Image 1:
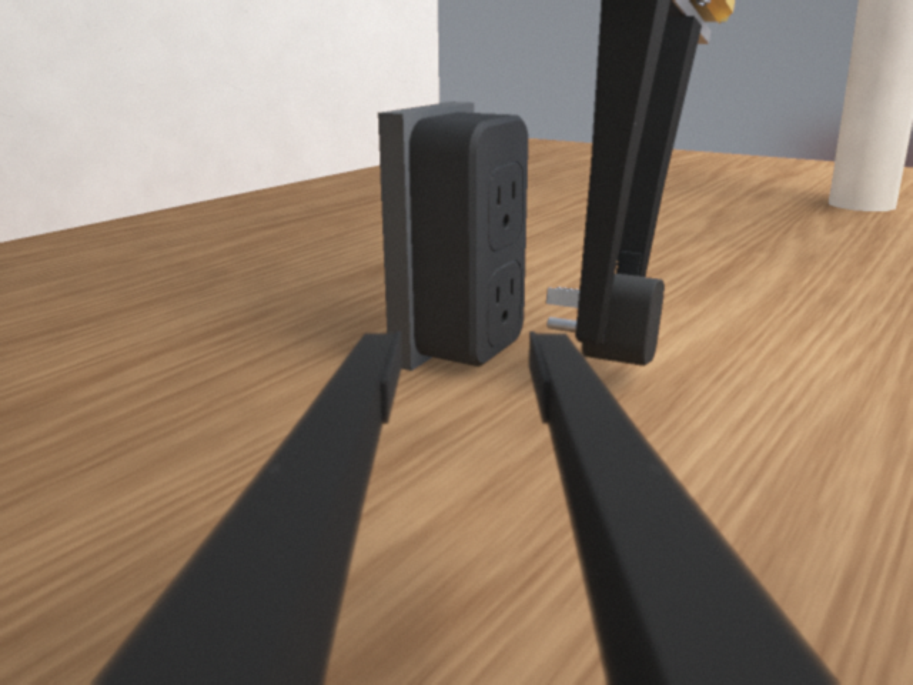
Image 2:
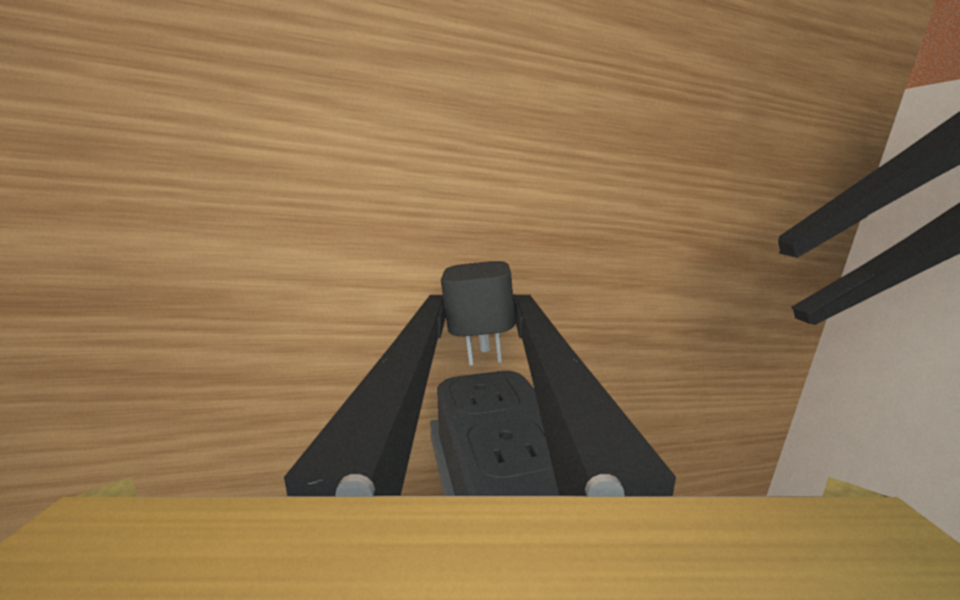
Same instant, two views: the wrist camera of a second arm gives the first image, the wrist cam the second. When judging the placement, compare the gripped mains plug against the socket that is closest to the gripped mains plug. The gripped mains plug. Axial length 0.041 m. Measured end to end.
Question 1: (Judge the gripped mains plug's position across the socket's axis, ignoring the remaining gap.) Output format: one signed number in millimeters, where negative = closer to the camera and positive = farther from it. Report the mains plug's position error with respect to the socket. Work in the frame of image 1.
-0.9

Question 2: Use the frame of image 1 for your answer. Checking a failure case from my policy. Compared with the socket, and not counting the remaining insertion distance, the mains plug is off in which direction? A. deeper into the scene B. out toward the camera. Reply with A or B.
B

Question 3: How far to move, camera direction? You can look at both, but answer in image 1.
0.9 mm away from the camera.

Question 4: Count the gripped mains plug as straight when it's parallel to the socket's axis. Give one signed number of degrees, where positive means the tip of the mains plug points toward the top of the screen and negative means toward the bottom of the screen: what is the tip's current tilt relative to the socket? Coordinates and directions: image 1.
-2

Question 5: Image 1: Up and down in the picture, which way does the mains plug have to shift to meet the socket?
Down

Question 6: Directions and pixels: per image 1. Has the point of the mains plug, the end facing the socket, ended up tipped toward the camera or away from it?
Toward the camera
